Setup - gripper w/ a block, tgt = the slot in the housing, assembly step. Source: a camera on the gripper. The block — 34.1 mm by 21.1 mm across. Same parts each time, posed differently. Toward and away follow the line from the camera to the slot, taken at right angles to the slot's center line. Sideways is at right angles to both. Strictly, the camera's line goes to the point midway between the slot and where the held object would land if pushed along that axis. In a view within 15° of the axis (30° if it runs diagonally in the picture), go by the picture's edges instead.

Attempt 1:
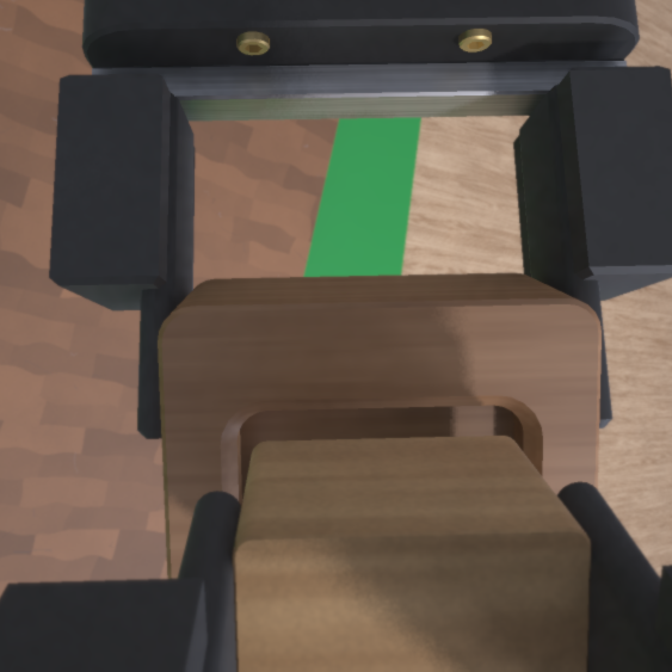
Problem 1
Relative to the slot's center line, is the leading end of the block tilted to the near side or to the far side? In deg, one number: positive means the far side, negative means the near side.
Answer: 0
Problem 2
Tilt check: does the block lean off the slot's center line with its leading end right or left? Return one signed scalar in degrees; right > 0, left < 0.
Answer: 0
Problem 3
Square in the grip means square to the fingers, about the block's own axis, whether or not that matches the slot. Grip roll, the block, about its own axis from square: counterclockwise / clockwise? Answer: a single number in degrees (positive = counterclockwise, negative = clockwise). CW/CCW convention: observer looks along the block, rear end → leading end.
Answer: 0
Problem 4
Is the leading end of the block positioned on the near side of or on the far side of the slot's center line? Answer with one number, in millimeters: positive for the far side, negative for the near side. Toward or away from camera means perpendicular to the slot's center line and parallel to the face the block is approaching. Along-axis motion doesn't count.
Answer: 0.0
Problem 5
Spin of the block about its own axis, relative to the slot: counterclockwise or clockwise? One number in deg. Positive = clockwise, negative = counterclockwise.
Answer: 0
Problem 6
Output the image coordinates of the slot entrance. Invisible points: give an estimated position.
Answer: (382, 506)
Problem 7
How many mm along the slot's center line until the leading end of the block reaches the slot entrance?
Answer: 2.9 mm

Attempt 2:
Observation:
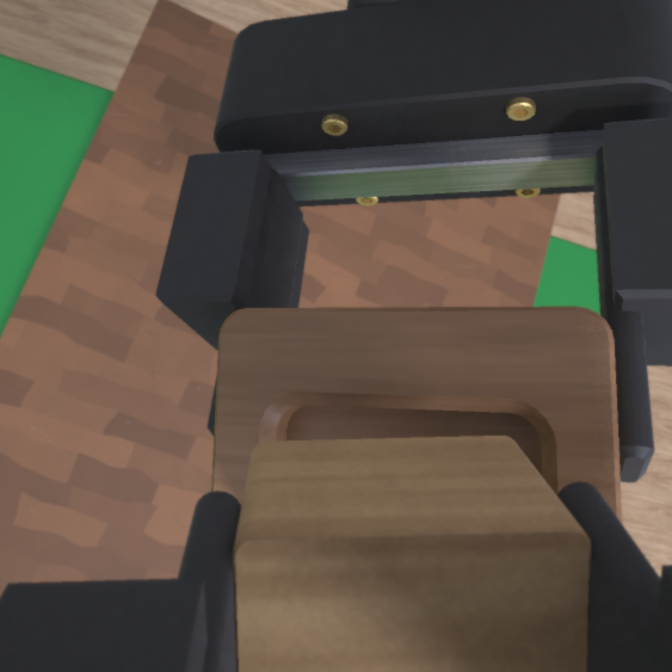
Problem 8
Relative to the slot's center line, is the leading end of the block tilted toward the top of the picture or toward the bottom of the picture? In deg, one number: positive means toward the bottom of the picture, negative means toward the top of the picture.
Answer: -16
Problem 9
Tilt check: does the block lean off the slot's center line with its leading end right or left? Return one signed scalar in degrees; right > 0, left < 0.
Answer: -18
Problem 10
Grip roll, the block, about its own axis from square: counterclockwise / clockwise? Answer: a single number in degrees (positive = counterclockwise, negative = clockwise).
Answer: 0
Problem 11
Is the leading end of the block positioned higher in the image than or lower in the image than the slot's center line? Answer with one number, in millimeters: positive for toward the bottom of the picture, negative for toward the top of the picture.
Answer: 0.4
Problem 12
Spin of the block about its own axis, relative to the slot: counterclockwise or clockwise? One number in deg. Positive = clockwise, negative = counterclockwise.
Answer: 0
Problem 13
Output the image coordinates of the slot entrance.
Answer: (398, 503)
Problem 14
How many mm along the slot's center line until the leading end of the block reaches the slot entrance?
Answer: Can't tell exactly when looking along the axis: about 0 to 12 mm. A look from the side would help.

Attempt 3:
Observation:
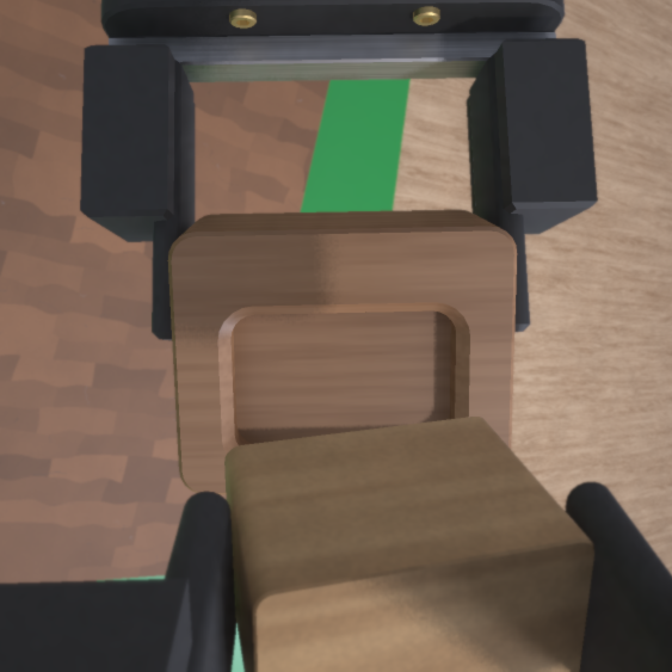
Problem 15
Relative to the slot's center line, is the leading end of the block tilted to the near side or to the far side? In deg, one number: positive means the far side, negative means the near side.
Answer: -9
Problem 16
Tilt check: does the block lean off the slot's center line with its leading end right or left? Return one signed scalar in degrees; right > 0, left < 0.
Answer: -11
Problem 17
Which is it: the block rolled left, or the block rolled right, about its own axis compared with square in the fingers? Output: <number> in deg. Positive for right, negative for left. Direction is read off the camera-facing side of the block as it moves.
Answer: 1
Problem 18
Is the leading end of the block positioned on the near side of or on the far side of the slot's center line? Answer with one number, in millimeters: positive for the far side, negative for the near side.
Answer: 3.2
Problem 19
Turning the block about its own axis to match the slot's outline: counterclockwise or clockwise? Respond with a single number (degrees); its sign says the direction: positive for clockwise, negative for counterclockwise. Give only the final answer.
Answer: 0
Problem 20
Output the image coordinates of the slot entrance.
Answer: (345, 388)
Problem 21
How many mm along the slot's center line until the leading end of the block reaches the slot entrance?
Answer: 32.1 mm

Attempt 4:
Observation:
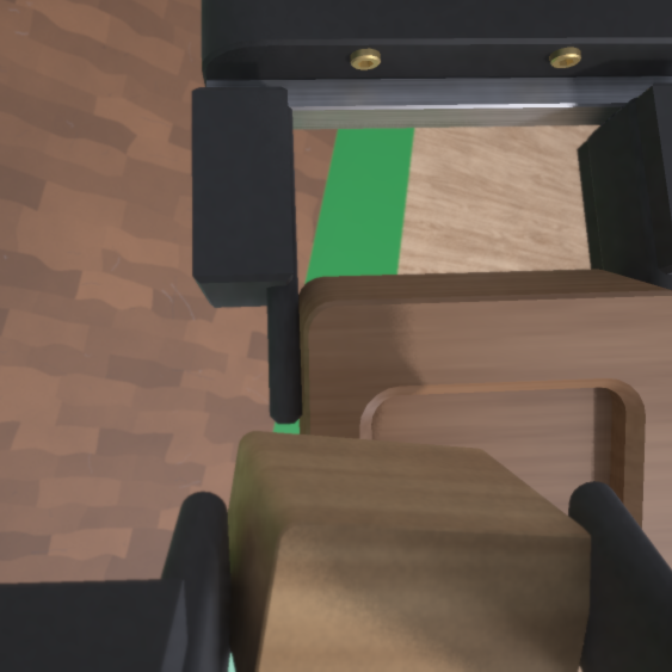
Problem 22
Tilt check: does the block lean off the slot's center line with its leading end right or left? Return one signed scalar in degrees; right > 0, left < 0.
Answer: -9
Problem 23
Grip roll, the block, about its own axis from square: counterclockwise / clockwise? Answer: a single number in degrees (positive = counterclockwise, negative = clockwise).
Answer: -11
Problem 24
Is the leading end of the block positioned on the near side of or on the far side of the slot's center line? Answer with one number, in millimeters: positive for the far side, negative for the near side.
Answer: -11.2
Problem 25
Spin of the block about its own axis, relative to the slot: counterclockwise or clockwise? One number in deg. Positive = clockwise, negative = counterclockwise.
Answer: 11
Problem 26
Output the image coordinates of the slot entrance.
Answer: (504, 480)
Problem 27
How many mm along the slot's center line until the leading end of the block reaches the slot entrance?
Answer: 12.0 mm

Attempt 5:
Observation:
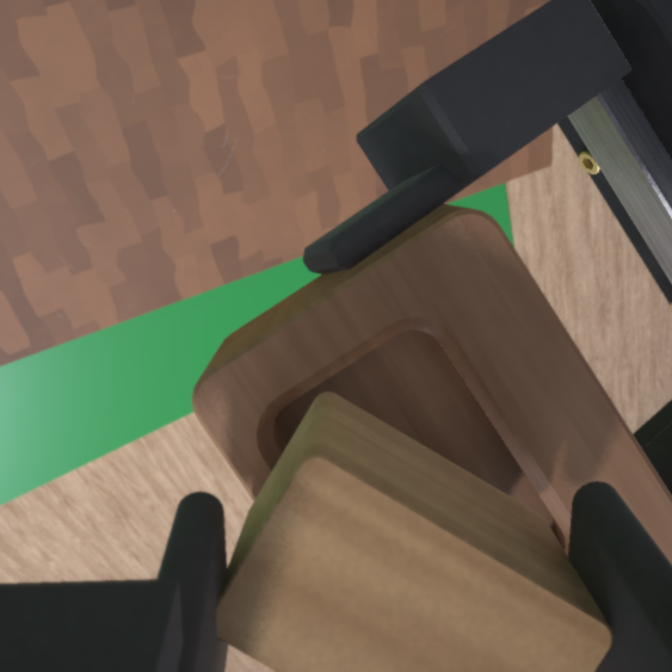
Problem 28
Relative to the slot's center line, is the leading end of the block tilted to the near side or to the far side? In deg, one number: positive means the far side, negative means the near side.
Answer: 3
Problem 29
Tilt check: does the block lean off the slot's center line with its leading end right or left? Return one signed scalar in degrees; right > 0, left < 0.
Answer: 2
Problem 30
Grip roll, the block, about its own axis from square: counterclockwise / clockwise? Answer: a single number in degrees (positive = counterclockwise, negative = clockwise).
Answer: -31
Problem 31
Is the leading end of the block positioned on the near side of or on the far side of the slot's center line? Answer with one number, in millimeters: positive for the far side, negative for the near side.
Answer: 1.8
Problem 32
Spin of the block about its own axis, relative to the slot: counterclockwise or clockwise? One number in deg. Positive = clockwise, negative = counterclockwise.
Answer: -27
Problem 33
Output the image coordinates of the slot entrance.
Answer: (422, 494)
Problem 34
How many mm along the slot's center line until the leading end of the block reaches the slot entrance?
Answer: 1.8 mm

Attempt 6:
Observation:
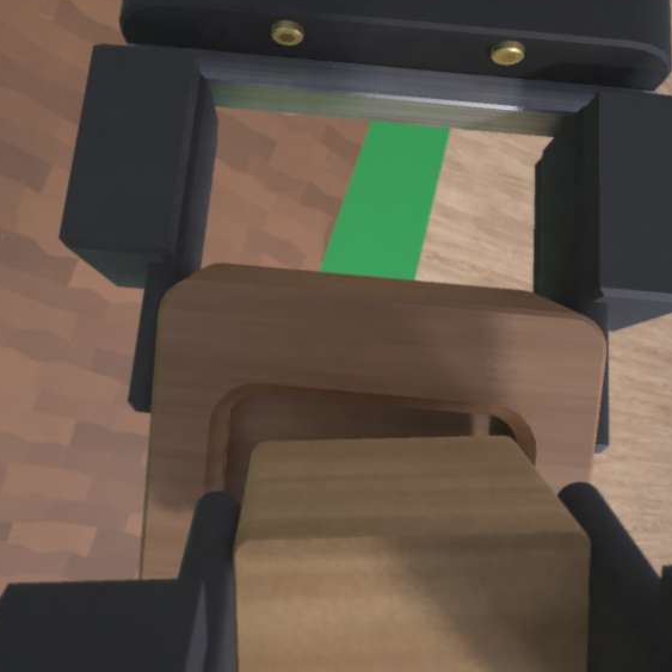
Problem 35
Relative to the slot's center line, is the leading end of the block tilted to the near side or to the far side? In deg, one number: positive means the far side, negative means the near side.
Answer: -2
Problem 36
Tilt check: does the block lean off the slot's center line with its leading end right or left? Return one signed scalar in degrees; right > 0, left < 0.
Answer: -1
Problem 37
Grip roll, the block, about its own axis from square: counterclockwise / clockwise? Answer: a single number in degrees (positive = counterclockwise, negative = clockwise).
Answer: 0
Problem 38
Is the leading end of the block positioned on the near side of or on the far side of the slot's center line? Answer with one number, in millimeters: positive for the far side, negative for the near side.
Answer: 1.5
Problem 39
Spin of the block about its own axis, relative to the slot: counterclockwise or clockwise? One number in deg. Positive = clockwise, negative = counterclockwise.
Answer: -6
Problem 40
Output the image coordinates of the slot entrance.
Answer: (366, 505)
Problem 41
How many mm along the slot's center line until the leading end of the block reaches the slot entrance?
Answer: 0.9 mm

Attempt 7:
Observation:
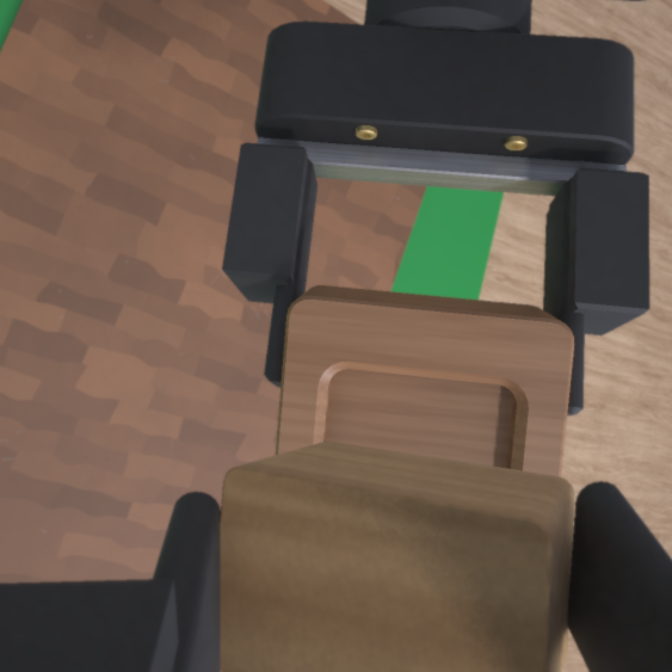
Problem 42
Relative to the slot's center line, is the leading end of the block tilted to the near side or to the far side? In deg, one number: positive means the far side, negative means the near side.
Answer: 12
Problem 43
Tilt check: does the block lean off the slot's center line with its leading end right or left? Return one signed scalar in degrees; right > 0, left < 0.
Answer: 17
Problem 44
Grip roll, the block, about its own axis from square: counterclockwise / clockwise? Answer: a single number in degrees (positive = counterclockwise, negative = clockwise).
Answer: -6
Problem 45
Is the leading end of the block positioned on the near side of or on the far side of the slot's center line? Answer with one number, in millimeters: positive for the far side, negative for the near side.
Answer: -4.1
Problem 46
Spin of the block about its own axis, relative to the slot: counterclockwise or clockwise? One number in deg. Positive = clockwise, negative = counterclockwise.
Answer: -2
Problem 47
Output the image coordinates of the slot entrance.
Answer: (417, 440)
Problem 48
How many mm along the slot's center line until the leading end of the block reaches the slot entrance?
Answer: 56.1 mm

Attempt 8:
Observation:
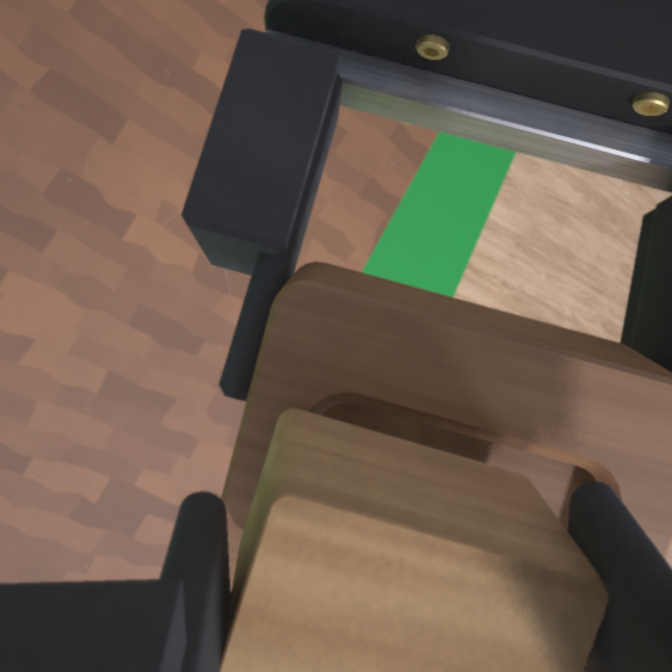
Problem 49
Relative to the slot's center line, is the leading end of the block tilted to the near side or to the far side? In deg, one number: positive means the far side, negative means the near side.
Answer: -2
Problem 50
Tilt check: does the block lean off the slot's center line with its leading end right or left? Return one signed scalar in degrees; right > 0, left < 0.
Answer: -4
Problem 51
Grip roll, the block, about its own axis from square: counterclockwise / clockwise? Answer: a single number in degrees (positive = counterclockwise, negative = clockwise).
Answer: -18
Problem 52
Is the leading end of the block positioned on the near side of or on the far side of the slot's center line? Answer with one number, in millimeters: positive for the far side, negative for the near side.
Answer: -3.7
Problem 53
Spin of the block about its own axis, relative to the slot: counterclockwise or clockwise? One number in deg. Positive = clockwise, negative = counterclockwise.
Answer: 2
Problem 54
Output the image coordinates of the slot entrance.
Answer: (440, 531)
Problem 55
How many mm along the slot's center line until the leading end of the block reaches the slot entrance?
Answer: 1.5 mm
